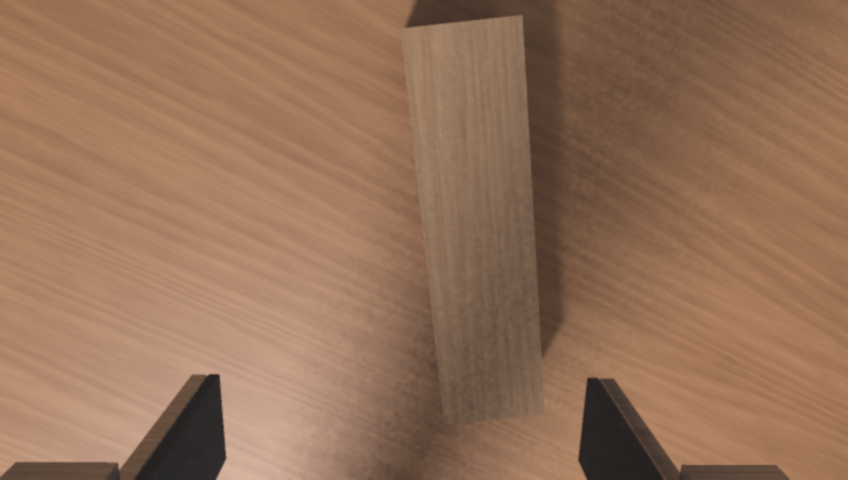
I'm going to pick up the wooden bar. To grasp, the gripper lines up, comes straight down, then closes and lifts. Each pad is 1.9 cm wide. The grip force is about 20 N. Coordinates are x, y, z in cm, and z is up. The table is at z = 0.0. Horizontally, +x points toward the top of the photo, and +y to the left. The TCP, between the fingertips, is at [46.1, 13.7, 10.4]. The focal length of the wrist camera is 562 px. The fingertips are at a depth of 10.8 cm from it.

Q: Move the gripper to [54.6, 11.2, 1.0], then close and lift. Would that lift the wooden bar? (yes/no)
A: yes

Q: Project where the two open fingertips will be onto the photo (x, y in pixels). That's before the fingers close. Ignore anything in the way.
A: [375, 9] and [593, 15]

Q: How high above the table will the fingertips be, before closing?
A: 1.0 cm

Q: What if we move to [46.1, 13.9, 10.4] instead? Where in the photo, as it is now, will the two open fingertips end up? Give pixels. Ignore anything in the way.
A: [212, 416] and [570, 419]

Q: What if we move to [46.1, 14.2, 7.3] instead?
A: [243, 344] and [523, 347]
